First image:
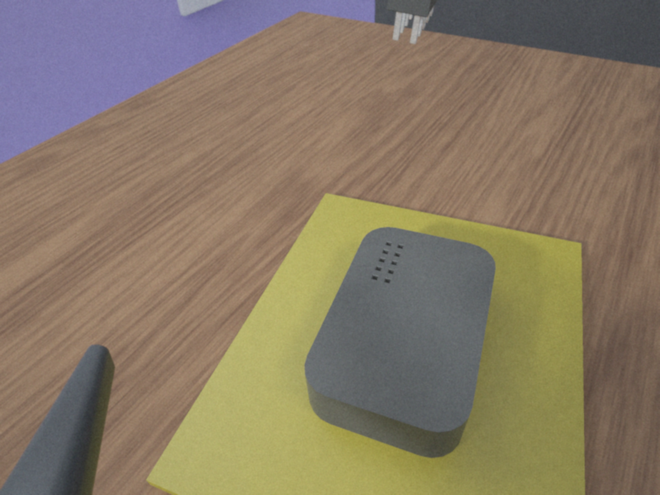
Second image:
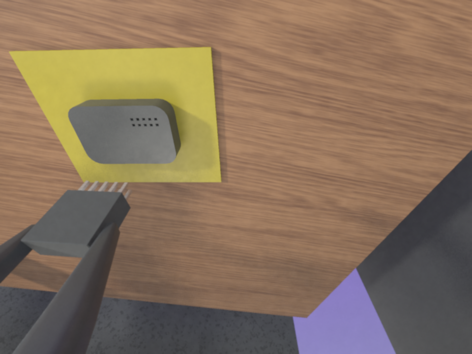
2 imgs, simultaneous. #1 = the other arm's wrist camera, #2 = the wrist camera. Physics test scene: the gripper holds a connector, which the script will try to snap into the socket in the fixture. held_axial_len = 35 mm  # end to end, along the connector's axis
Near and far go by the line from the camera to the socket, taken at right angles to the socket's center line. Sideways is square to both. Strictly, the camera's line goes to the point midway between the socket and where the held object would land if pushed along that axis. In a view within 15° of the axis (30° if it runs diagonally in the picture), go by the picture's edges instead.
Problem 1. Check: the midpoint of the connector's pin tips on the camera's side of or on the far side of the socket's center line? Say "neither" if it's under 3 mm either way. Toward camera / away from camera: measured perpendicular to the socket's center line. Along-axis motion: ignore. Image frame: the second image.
Camera's side
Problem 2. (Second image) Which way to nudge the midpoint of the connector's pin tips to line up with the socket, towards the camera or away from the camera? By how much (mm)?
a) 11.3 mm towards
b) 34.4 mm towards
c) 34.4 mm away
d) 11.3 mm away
d
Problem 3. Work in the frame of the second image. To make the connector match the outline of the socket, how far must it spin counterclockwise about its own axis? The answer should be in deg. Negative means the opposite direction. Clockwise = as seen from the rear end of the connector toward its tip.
0
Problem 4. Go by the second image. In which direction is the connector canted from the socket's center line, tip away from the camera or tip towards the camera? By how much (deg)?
Towards, 7°
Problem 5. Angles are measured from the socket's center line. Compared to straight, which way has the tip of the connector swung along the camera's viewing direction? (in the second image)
Toward the camera
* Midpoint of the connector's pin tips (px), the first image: (413, 26)
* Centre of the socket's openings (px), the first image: (388, 261)
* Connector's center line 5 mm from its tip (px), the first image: (416, 8)
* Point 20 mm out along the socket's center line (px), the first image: (390, 224)
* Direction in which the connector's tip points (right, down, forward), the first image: [-0.03, 0.65, 0.76]
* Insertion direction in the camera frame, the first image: [0.05, 0.72, 0.69]
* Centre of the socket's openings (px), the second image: (144, 122)
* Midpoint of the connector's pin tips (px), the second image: (109, 186)
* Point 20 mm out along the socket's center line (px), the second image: (134, 132)
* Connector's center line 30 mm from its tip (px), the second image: (70, 239)
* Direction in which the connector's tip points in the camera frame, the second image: [0.08, -0.68, 0.73]
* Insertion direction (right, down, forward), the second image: [0.02, -0.59, 0.81]
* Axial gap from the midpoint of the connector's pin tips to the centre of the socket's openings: 85.9 mm
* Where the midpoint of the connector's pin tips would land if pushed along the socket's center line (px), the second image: (161, 122)
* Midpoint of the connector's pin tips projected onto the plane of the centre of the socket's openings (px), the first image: (397, 237)
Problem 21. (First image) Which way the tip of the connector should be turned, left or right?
It should be turned to the right.
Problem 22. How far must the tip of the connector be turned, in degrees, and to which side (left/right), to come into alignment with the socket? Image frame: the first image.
5 degrees, right
